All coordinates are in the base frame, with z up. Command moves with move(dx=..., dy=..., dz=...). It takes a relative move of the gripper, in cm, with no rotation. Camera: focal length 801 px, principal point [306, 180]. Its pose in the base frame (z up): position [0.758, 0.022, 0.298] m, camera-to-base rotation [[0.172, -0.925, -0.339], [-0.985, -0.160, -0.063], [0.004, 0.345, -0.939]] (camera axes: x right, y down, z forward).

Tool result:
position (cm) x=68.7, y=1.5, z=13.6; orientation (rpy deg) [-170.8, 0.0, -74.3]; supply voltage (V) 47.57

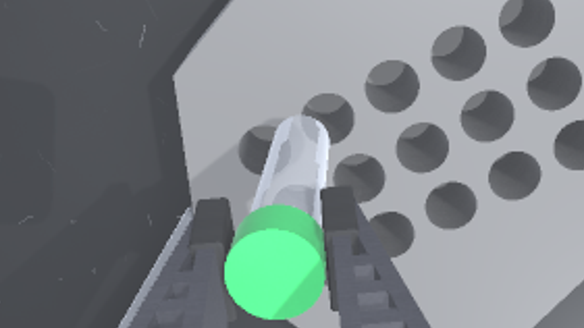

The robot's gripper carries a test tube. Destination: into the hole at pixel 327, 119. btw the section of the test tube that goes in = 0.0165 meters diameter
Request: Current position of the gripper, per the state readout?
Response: x=68.7, y=1.5, z=13.6
